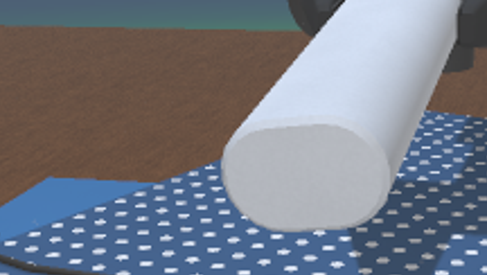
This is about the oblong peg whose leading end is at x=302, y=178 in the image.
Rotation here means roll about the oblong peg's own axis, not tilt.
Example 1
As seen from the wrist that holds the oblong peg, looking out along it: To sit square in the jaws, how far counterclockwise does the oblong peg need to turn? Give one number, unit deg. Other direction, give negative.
8
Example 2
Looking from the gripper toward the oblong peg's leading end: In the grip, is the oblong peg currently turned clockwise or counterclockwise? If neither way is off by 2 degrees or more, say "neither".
clockwise
